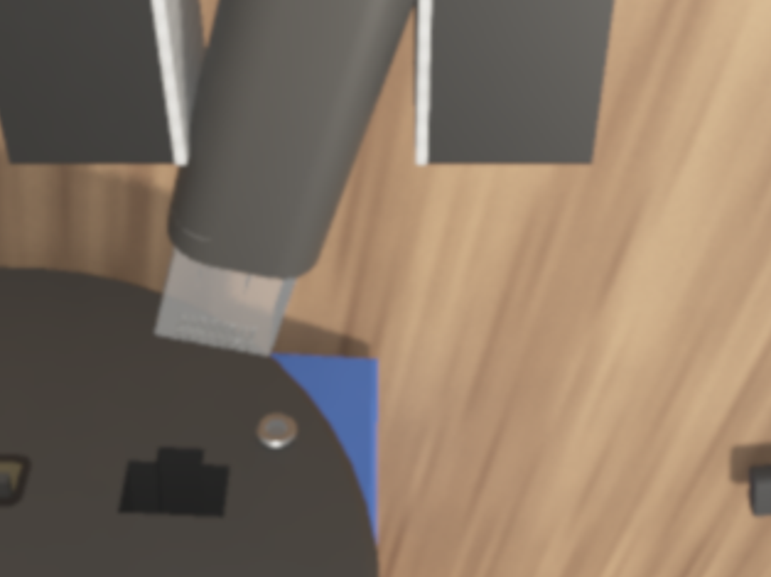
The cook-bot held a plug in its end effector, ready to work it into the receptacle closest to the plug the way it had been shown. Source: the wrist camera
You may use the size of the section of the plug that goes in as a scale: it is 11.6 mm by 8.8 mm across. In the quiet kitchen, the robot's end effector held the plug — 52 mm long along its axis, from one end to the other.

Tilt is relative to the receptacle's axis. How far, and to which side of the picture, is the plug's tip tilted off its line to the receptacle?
11° to the left
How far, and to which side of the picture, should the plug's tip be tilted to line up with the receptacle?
11° to the right
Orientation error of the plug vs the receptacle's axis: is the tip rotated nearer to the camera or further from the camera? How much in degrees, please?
4 degrees further
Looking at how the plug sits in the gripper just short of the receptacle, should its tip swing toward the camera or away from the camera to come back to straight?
Its tip should swing 4° toward the camera.
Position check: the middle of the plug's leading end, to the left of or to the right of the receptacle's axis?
right
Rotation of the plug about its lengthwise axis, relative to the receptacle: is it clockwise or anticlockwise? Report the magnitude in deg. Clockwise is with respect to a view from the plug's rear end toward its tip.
0 degrees
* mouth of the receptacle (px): (175, 488)
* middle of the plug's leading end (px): (215, 321)
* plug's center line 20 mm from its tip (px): (257, 184)
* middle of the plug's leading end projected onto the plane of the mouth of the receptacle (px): (217, 491)
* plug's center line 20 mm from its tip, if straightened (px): (213, 172)
